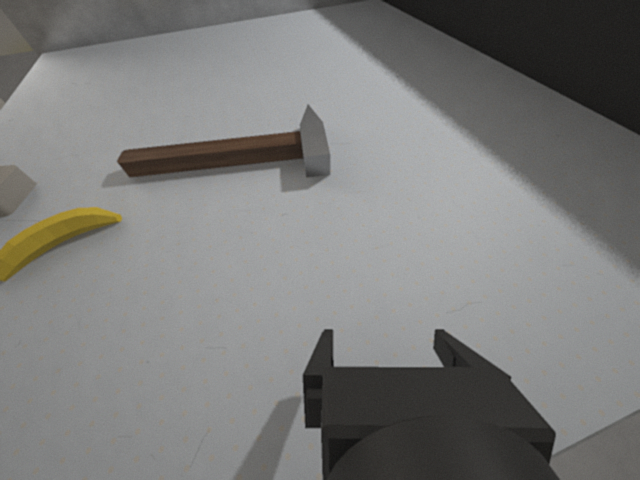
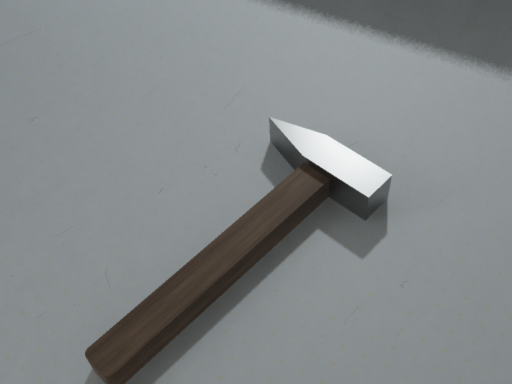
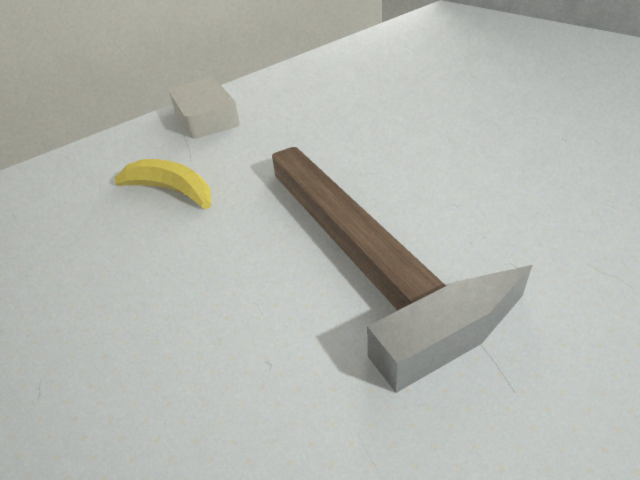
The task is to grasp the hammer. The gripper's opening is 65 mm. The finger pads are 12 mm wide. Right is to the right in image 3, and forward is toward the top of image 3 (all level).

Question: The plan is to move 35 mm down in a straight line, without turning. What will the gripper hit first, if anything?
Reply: The table
